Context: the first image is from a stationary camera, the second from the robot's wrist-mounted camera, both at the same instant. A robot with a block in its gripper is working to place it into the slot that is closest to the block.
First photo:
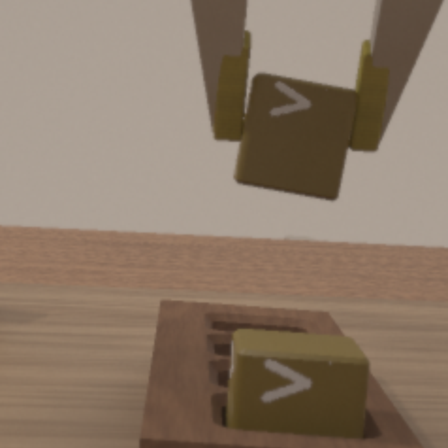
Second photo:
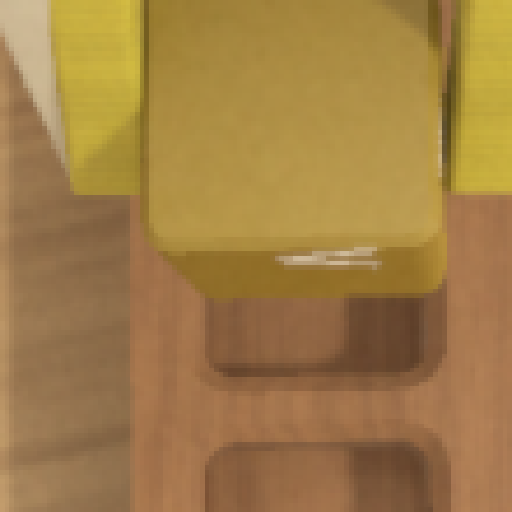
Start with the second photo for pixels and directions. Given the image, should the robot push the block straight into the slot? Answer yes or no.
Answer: No. Tilt the block's top 6° right, pivoting on its lower end. Then push it straight in.
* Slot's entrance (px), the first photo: [269, 347]
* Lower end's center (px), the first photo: [283, 191]
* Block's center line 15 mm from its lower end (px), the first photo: [296, 123]
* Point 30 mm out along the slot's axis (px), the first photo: [281, 214]
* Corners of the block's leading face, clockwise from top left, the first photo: [236, 181], [325, 198], [334, 201], [238, 183]
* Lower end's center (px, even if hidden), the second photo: [317, 172]
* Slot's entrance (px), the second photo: [313, 260]
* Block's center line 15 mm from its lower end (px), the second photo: [299, 128]
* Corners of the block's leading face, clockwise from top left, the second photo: [200, 60], [434, 52], [436, 286], [200, 291]
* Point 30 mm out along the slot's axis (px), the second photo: [316, 191]
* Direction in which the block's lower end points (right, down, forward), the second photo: [0.11, 0.06, 0.99]
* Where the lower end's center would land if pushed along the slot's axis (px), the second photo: [313, 257]
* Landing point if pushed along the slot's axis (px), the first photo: [269, 348]

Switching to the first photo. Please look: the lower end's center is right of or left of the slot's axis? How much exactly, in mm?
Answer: 0.0 mm
